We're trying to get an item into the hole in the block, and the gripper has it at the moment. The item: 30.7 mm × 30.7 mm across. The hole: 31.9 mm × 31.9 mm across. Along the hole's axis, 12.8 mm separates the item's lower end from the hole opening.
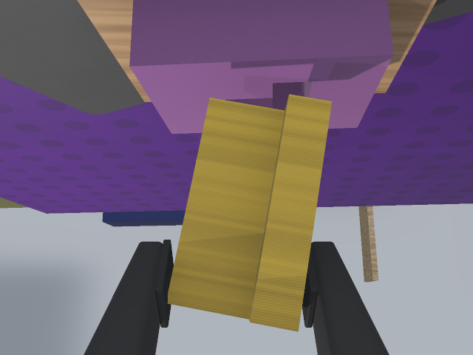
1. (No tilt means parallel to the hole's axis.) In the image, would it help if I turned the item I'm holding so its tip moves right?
No
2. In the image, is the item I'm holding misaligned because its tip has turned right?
Yes
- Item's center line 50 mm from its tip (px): x=231, y=298
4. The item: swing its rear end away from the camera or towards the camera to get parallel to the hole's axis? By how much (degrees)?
0°
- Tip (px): x=265, y=114
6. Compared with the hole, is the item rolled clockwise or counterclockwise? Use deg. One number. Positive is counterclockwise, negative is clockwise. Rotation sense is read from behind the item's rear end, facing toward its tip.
-4
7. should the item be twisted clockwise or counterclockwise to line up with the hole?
counterclockwise
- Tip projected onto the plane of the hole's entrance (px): x=264, y=71
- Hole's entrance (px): x=259, y=105
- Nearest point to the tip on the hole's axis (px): x=260, y=141
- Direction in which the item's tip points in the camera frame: [0.18, -0.96, 0.23]
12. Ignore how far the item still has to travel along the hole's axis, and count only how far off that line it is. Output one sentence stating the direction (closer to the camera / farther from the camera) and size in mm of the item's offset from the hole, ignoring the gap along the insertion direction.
The item is 23.4 mm closer to the camera.
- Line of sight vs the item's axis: 68°
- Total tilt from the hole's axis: 11°
